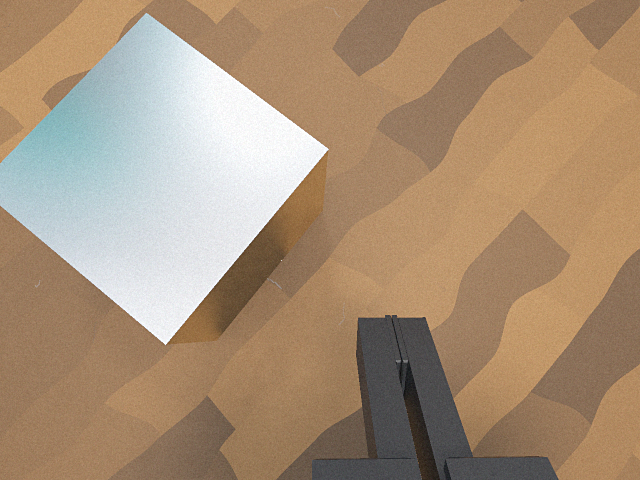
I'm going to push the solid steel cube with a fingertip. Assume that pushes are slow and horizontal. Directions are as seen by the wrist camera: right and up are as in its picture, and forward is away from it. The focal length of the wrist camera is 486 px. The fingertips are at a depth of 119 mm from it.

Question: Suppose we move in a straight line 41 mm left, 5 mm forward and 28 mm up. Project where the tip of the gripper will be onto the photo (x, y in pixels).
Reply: (226, 221)

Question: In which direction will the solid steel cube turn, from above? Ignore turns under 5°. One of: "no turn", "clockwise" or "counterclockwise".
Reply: no turn

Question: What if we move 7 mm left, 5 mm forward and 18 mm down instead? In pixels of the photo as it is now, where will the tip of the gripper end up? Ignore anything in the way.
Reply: (358, 401)

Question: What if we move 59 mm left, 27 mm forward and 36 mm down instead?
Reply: (179, 436)

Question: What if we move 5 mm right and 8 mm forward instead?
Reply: (403, 327)

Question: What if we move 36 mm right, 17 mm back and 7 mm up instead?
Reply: (571, 315)

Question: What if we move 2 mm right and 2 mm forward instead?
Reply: (397, 331)
